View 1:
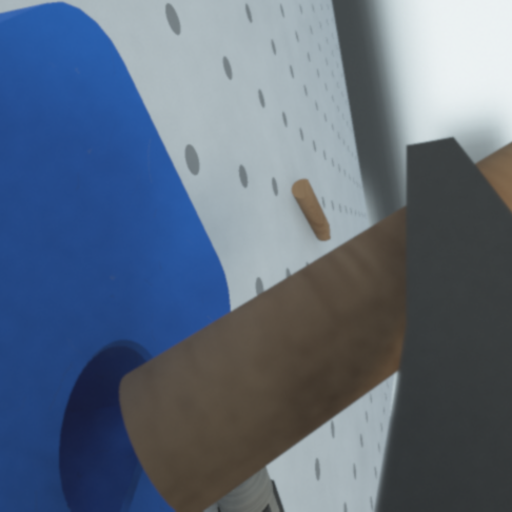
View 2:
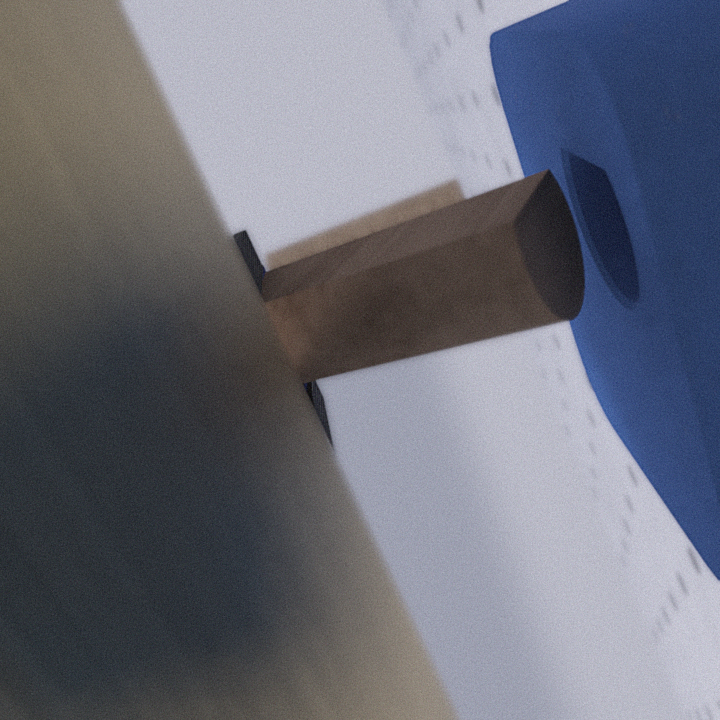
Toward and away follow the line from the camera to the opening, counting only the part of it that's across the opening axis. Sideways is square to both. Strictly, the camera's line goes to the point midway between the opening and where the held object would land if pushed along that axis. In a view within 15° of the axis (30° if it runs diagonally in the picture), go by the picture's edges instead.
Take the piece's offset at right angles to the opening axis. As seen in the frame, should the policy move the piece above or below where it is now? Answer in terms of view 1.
Above
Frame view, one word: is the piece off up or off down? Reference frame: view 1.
down
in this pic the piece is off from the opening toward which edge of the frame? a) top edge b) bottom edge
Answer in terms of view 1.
b
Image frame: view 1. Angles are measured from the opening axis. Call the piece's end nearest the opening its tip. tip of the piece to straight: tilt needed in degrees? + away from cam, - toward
+12°
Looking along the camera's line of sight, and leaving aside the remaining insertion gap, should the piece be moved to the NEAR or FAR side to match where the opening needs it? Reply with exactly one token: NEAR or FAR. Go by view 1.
FAR
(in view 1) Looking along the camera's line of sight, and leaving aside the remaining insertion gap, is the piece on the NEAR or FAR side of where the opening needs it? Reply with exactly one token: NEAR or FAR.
NEAR
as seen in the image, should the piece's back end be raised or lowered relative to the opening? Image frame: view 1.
it should be lowered.
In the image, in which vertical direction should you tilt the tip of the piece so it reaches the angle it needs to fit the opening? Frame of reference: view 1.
Up
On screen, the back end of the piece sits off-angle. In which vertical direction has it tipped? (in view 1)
Up
